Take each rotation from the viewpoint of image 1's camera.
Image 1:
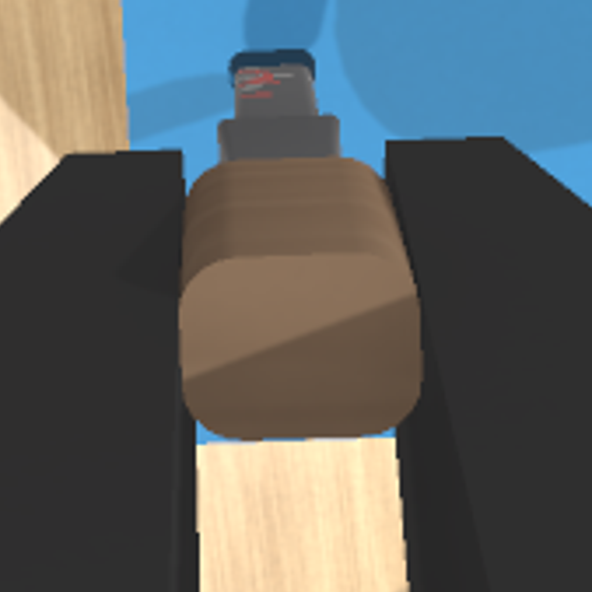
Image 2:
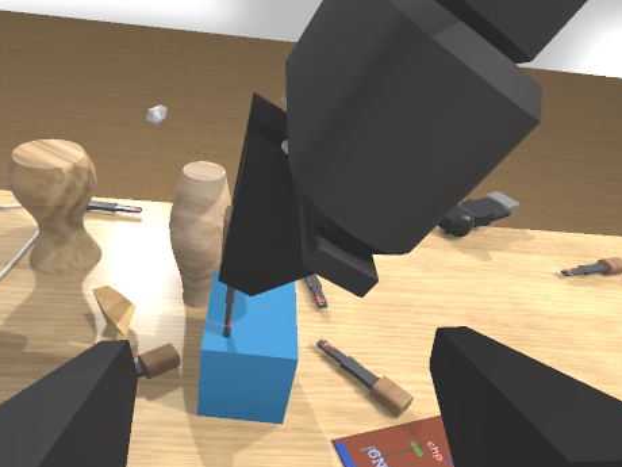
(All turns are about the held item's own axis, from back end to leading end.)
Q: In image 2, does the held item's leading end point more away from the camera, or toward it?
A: Away
